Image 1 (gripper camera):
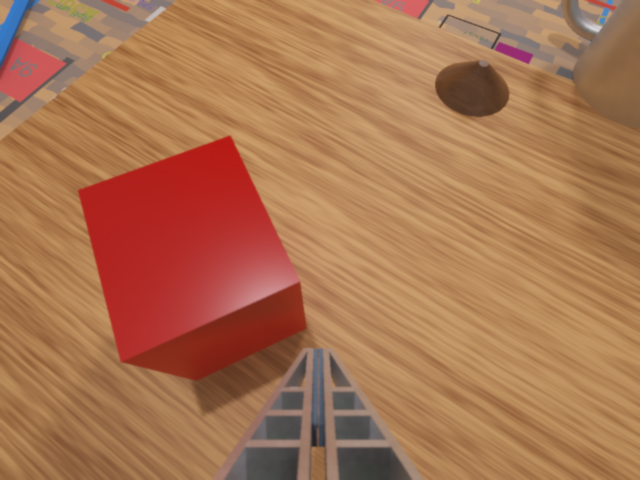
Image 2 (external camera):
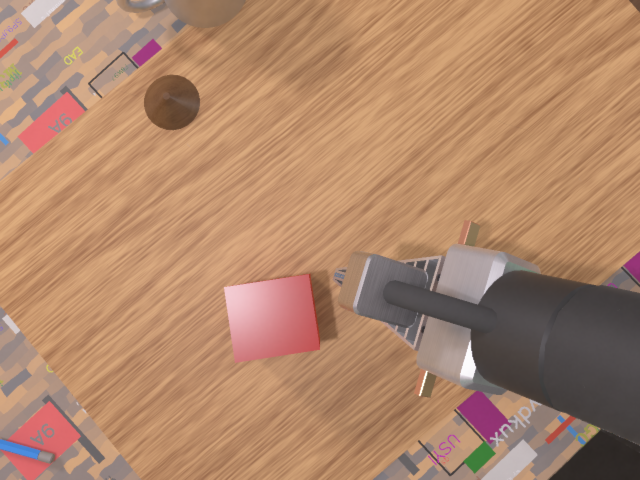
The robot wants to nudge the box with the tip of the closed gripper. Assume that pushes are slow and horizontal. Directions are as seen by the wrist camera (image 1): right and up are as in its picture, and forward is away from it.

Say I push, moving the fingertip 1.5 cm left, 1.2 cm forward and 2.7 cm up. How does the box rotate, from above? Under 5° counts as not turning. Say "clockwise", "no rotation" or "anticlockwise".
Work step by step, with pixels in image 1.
The push goes from [318, 356] to [278, 274].
In image 1, it goes mostly up.
The center of mass is at [211, 271]. Projected to the push's height, it's at [195, 250].
The push's line passes right of the center of mass.
Pushing up, right of the center of mass, turns it counterclockwise.
Answer: anticlockwise

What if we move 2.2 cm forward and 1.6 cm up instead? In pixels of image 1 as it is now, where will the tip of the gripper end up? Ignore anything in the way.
[318, 301]

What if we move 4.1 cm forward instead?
[318, 328]

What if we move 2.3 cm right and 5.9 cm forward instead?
[364, 320]

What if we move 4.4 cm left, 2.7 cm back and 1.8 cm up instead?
[156, 323]
